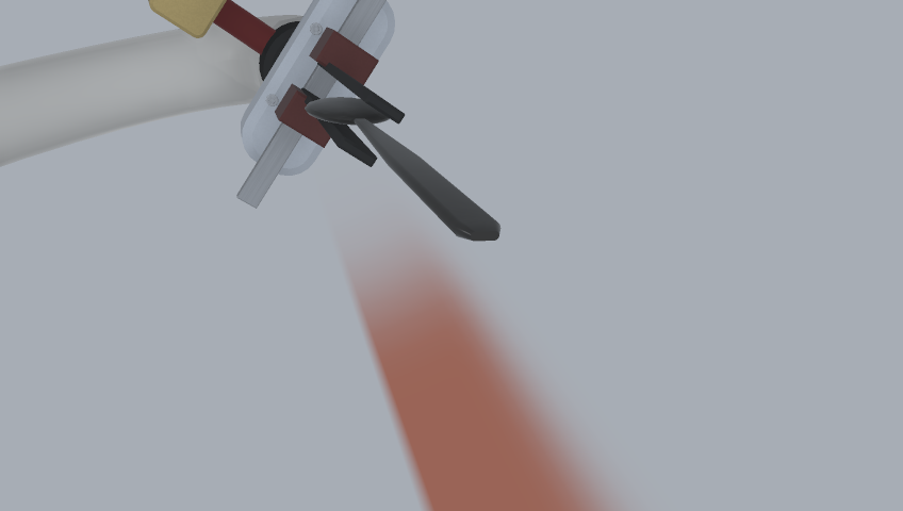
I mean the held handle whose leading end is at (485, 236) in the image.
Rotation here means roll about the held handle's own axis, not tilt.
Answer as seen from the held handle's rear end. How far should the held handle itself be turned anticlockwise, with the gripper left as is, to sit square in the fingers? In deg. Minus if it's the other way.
32

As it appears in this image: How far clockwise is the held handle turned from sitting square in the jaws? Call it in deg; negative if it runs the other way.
-32

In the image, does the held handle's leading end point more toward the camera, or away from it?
toward
